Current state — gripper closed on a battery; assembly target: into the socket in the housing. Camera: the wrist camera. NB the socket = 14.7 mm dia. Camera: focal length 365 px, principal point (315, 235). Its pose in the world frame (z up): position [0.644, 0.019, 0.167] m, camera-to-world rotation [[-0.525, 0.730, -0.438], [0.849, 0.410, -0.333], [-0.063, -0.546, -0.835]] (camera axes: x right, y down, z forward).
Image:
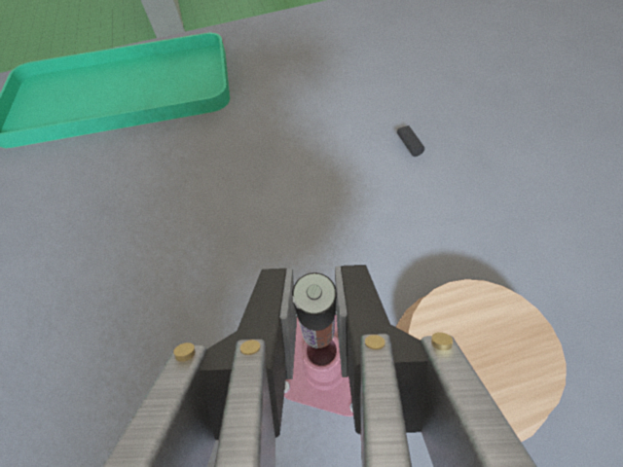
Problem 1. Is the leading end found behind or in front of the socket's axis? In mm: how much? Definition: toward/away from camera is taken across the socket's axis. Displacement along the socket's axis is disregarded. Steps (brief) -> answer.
Leading end at (318, 331), socket at (321, 349)
Gap along the axis ≈ 20.3 mm
Pushed straight in, it lands at (320, 345)
Its miss has a component of 4.8 px away from the viewer
Scale that way ≈ 2.08 px/mm
Offset = 4.8 / 2.08 = 2.3 mm
So: 2.3 mm behind
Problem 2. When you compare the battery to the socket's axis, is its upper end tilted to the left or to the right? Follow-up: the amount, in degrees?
1° right
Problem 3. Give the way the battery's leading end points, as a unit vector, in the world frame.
[-0.05, -0.07, -1.00]
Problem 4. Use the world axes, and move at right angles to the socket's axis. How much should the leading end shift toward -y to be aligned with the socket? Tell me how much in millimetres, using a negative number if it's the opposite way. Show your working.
Move to the right ≈ 0.0 mm, along [-0.66, 0.75, 0.00]
Move away from the viewer ≈ -2.3 mm, along [-0.75, -0.66, 0.00]
y: 0.0 × 0.75 + -2.3 × -0.66 = 1.5 mm
So: -1.5
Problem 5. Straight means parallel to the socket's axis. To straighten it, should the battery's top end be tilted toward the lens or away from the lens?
Away from the lens, 5 degrees.
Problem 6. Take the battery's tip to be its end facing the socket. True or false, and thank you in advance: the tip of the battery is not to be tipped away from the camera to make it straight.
True
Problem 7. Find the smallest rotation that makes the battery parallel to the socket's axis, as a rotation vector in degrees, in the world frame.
[4, -3, 0]
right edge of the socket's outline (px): (336, 346)
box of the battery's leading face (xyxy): [302, 315, 334, 348]
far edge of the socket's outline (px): (318, 334)
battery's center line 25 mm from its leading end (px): (316, 315)
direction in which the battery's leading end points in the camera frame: [0.03, 0.48, 0.88]
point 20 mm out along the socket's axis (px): (319, 336)
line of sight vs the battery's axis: 14°
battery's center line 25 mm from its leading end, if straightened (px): (314, 309)
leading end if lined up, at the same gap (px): (319, 336)
